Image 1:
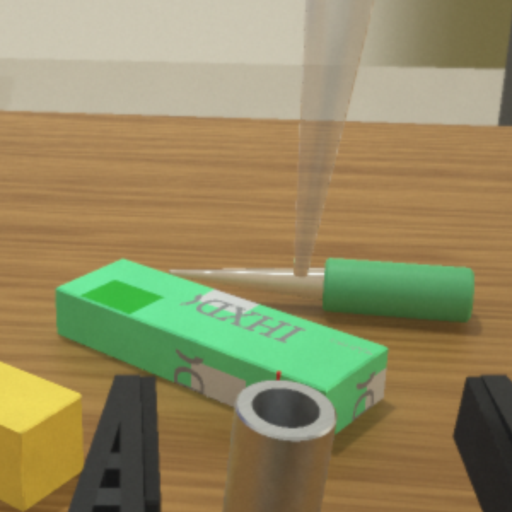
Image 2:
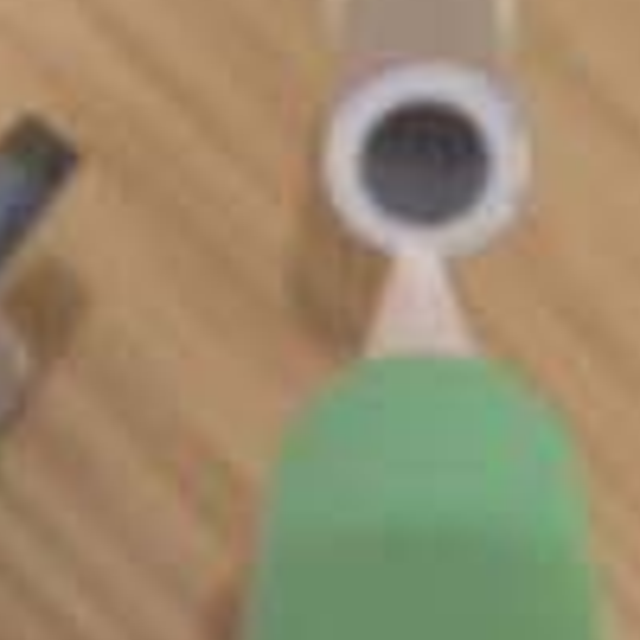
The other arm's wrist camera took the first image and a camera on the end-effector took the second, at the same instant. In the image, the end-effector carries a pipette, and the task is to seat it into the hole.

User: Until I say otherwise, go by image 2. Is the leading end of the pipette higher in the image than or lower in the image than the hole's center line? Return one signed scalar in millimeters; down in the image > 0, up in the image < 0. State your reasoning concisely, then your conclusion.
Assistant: Tip at (416, 242), hole at (424, 163)
Gap along the axis ≈ 24.7 mm
Pushed straight in, it lands at (415, 159)
Its miss has a component of 4.8 px up in the image
Scale that way ≈ 11.91 px/mm
Offset = 4.8 / 11.91 = 0.4 mm
So: -0.4
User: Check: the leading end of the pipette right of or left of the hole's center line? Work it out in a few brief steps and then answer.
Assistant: Tip at (416, 242), hole at (424, 163)
Gap along the axis ≈ 24.7 mm
Pushed straight in, it lands at (415, 159)
Its miss has a component of 8.9 px left
Scale that way ≈ 12.29 px/mm
Offset = 8.9 / 12.29 = 0.7 mm
So: Left
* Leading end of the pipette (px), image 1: (300, 274)
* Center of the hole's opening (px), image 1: (285, 407)
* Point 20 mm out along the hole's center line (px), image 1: (301, 301)
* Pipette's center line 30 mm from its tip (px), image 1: (327, 82)
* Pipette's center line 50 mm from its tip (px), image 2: (420, 489)
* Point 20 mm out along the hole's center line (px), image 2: (426, 230)
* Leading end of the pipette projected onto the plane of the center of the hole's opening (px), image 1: (281, 407)
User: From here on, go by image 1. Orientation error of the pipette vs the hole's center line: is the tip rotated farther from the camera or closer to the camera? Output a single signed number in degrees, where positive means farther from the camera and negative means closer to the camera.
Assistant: 0
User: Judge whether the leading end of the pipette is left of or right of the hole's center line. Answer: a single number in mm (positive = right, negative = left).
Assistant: -0.8
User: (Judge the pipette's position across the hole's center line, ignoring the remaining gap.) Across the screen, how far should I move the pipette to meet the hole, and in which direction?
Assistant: 0.8 mm to the right
